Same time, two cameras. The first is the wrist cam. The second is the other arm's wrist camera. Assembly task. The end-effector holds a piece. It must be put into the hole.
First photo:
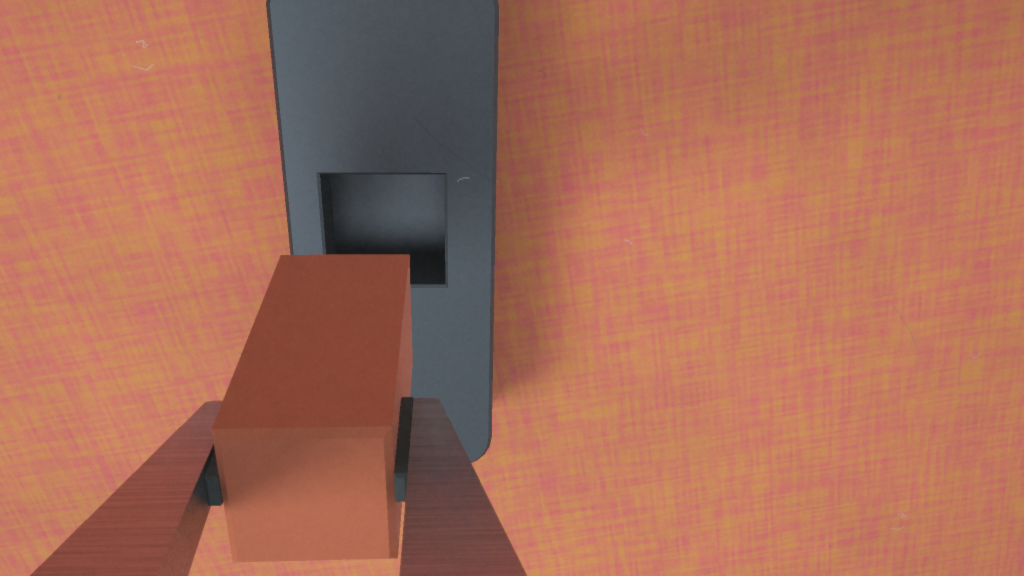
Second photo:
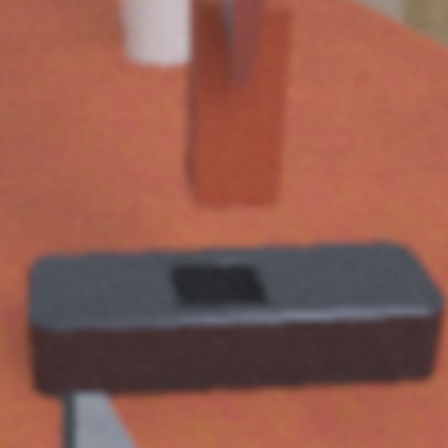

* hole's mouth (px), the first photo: [384, 232]
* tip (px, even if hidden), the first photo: [349, 307]
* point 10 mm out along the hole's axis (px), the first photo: [381, 252]
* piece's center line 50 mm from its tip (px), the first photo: [309, 497]
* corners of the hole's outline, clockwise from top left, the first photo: [319, 175], [444, 175], [445, 285], [328, 286]
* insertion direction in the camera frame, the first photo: [-0.06, -0.46, 0.89]
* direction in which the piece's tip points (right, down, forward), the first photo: [-0.06, -0.46, 0.88]
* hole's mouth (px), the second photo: [217, 282]
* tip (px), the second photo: [229, 191]
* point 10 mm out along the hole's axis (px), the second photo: [218, 250]
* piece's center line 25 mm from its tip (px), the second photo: [234, 99]
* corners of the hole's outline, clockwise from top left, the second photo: [169, 263], [253, 260], [269, 302], [178, 306]
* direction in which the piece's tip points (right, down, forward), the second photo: [0.00, 0.88, 0.47]
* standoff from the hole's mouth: 29.3 mm
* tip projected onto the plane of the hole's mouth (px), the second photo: [225, 289]
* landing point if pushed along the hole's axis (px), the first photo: [364, 239]

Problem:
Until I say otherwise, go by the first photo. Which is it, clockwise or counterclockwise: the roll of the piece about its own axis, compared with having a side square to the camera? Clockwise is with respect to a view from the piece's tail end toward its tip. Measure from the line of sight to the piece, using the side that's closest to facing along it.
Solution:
counterclockwise

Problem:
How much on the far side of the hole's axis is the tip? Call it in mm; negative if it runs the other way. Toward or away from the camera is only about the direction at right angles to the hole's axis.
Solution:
2.6

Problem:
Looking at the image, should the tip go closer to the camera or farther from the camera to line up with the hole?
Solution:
closer

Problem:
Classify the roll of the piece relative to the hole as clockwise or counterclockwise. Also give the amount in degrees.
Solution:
0 degrees

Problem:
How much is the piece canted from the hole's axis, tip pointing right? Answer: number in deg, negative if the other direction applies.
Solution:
0

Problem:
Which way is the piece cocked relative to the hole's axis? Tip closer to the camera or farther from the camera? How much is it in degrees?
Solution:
0 degrees

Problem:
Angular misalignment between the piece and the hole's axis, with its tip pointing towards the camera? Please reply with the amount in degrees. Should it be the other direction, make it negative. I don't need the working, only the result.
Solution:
0
